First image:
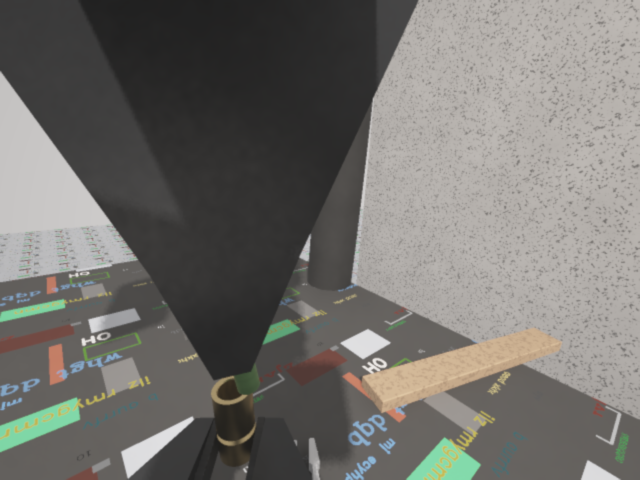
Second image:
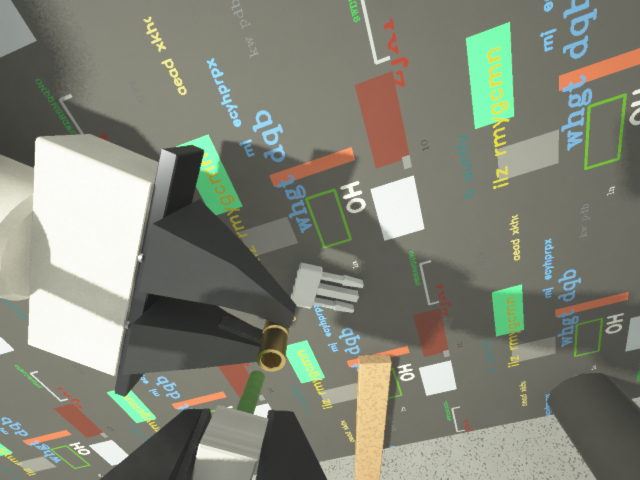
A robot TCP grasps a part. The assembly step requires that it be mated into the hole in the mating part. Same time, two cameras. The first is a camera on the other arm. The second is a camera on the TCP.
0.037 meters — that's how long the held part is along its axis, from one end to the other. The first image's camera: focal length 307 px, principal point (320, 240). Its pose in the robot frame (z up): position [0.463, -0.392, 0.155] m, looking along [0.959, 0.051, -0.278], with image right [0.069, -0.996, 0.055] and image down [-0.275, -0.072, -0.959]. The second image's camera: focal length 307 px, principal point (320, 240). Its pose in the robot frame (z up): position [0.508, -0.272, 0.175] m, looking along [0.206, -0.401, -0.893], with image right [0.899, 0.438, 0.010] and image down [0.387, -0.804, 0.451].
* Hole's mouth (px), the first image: (231, 388)
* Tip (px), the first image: (248, 385)
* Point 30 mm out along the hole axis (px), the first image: (220, 292)
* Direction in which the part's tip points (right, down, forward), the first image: [0.11, 0.91, 0.40]
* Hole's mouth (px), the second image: (271, 360)
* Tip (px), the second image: (257, 377)
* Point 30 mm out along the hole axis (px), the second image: (258, 436)
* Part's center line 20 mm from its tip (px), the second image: (241, 420)
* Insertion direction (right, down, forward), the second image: [-0.02, -0.39, 0.92]
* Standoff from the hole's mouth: 3.9 mm
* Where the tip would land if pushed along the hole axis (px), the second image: (259, 368)
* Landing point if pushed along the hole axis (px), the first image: (249, 397)
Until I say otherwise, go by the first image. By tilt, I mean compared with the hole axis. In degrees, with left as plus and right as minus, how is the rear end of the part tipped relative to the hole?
+7°
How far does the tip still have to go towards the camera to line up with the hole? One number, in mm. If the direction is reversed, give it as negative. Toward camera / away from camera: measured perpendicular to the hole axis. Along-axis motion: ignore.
-4.7
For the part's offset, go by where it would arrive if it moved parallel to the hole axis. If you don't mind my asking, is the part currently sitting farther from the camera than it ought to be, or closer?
closer
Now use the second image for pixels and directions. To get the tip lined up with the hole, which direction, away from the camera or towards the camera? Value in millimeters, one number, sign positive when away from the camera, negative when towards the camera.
-5.1
